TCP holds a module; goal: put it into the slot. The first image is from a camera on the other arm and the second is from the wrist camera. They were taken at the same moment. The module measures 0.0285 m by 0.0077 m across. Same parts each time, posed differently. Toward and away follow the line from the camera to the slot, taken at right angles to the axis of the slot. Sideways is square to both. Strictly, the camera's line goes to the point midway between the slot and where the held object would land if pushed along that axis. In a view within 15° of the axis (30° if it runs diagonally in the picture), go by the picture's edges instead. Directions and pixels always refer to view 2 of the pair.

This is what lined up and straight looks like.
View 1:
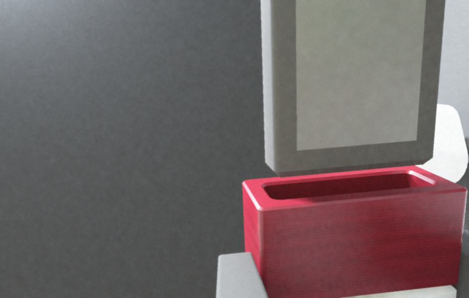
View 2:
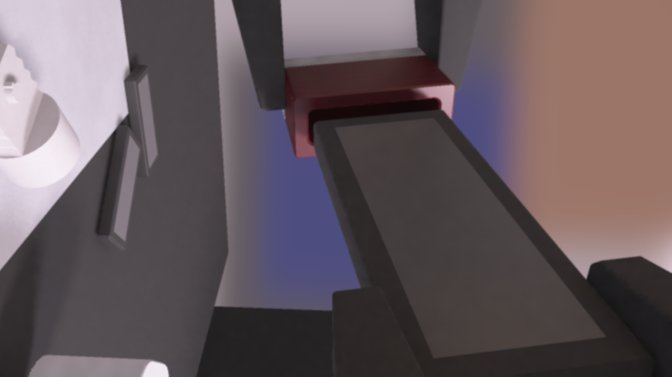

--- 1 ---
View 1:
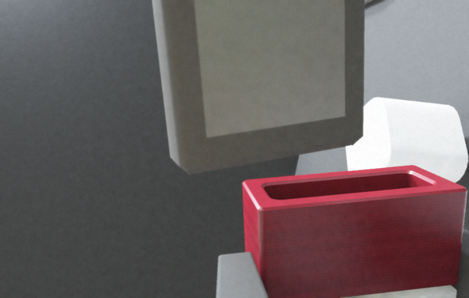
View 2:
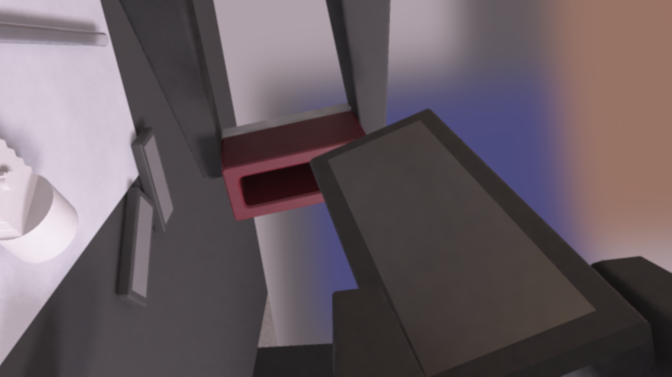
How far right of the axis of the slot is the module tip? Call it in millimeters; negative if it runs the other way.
18.5
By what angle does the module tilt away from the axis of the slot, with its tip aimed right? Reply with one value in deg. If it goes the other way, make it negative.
-1.5
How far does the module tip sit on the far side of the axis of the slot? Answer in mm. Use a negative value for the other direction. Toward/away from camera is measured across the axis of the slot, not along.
-6.6
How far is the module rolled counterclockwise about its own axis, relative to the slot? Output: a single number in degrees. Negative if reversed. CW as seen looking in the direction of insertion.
11.8
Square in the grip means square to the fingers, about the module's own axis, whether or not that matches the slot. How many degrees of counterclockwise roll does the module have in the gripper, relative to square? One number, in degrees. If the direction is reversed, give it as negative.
19.5
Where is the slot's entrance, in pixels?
[300, 180]
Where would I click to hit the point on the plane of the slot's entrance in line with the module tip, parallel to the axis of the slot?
[363, 128]

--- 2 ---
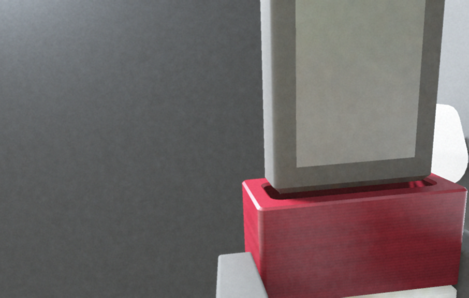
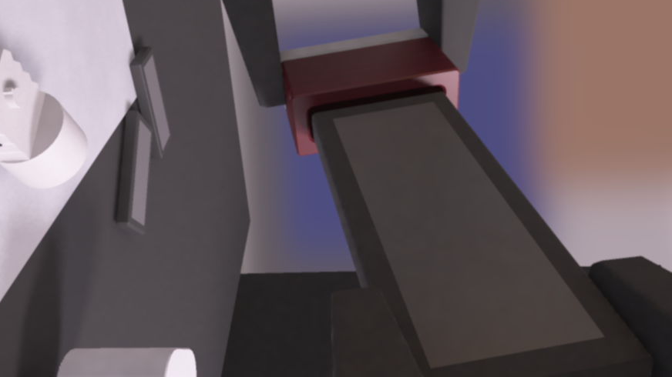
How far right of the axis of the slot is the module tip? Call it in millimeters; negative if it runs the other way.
0.1
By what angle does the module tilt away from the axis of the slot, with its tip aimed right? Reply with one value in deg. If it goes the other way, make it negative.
0.1
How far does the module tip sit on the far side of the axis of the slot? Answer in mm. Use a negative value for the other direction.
0.1
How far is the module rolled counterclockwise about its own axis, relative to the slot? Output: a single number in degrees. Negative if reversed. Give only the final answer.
0.0
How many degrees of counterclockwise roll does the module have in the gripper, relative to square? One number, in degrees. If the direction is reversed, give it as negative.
4.7
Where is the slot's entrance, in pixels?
[376, 114]
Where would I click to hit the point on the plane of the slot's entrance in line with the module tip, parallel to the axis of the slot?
[377, 114]

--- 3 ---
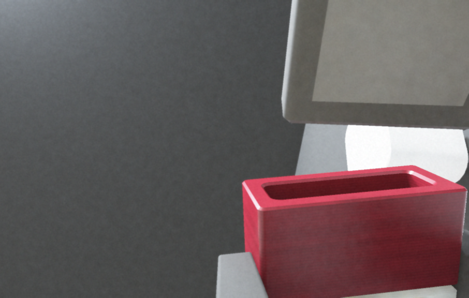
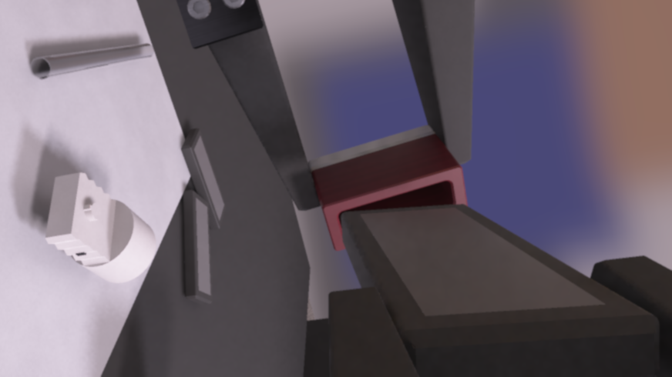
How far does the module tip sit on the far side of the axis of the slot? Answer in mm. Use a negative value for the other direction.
-6.1
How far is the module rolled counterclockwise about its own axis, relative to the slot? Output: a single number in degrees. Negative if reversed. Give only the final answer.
-13.0
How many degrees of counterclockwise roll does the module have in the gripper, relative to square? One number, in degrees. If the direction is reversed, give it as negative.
-1.1
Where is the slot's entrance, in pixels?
[396, 210]
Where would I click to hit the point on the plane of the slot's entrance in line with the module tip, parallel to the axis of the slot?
[388, 192]
